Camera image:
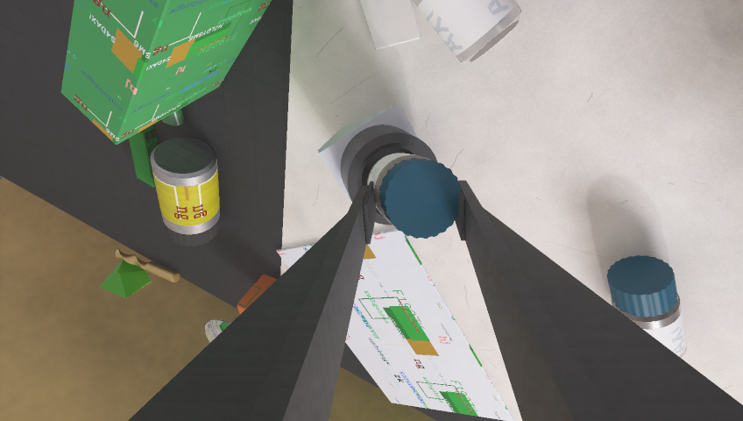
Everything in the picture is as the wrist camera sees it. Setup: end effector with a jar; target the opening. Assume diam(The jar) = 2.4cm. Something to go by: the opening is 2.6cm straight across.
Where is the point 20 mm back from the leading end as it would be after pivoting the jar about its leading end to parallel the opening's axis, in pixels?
[411, 199]

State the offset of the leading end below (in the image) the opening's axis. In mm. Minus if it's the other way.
0

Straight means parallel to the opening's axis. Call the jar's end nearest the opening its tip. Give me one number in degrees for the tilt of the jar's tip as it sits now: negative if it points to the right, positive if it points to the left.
-3.5°

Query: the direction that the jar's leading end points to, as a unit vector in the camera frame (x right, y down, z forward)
[-0.12, -0.17, 0.98]

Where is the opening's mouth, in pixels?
[394, 180]

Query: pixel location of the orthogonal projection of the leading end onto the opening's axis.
[397, 184]

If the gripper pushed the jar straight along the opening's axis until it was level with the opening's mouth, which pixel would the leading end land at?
[394, 180]

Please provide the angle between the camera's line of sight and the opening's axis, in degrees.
19.9

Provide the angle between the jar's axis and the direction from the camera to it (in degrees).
11.9

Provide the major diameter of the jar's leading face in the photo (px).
52

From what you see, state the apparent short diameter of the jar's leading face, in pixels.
50

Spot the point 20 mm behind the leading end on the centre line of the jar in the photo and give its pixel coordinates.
[407, 190]

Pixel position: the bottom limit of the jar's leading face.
[397, 209]

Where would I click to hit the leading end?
[397, 184]

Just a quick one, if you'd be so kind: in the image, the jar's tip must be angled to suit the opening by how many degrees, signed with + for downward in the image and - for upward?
-9.0°
